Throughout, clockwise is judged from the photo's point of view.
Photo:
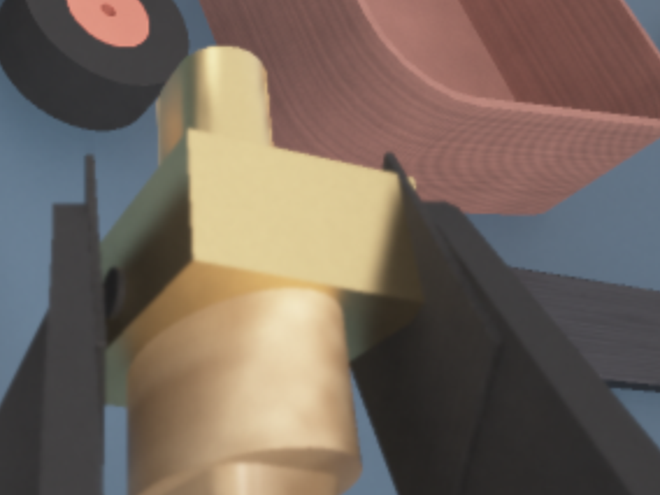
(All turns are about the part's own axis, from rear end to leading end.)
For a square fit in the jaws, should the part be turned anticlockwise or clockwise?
anticlockwise

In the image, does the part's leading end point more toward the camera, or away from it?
away

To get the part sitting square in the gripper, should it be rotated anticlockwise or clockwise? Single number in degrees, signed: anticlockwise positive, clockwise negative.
+18
